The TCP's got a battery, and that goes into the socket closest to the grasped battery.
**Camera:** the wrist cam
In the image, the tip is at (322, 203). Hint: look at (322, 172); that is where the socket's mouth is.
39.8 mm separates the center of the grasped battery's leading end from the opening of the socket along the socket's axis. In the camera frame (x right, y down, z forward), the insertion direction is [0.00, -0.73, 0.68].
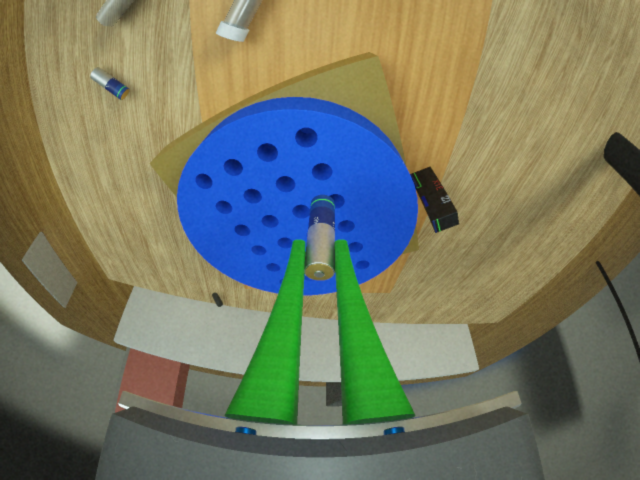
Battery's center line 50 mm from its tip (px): (319, 272)
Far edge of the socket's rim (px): (322, 180)
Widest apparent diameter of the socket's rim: 21 px
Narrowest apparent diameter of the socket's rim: 17 px
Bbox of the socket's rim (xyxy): [311, 163, 332, 180]
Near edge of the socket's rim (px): (321, 163)
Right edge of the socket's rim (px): (332, 171)
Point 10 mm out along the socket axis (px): (322, 179)
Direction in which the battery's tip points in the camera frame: [0.04, -0.73, 0.68]
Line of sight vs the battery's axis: 39°
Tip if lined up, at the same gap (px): (322, 206)
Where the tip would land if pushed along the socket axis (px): (322, 169)
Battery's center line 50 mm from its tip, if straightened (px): (323, 272)
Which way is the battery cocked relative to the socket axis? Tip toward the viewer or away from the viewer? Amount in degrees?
0°
